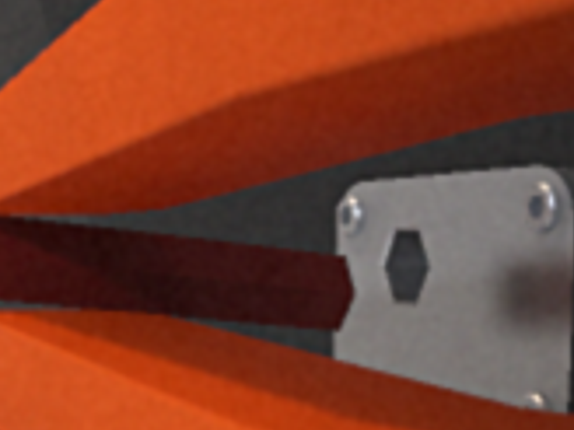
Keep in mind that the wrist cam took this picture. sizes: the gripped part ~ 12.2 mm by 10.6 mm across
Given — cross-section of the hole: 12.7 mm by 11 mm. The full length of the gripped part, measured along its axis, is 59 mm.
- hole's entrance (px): (403, 266)
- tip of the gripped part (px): (330, 293)
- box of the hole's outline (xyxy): [382, 229, 426, 302]
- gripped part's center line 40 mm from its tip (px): (81, 267)
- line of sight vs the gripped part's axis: 53.8°
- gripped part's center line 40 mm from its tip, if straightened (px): (71, 288)
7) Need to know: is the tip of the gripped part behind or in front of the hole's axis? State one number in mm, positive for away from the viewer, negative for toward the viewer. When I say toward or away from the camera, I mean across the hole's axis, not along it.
-7
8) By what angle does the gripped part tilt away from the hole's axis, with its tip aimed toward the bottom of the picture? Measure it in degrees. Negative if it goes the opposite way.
4.0
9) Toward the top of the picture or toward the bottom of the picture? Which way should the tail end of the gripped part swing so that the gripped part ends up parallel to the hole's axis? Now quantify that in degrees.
down, 4.0°
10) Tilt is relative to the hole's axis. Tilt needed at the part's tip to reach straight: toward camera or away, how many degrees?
Toward, 4.1°
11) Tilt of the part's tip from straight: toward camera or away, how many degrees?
Away, 4.1°
